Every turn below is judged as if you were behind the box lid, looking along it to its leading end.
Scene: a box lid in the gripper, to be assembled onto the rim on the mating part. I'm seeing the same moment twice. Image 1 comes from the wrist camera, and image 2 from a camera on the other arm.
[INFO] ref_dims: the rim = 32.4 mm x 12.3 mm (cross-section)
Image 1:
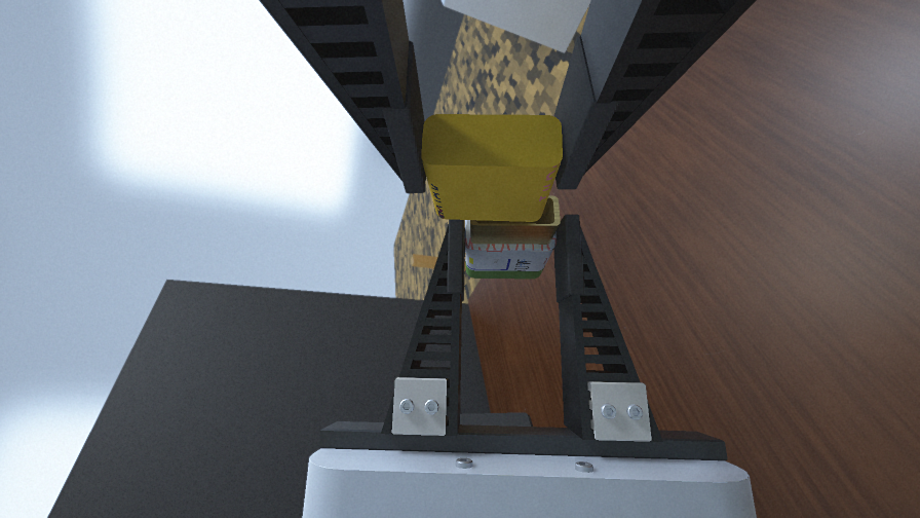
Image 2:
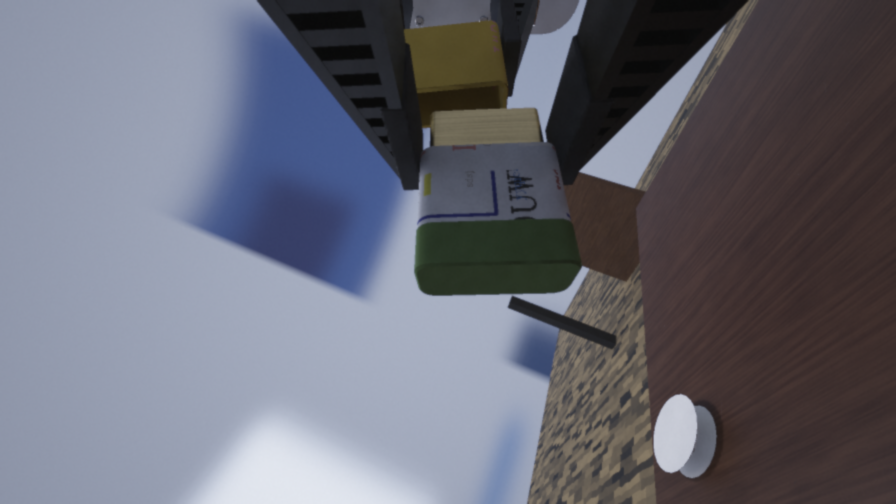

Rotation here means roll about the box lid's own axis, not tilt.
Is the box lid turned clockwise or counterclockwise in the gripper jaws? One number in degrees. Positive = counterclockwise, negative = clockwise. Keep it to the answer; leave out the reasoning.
-5

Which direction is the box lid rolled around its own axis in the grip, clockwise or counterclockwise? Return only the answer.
Clockwise
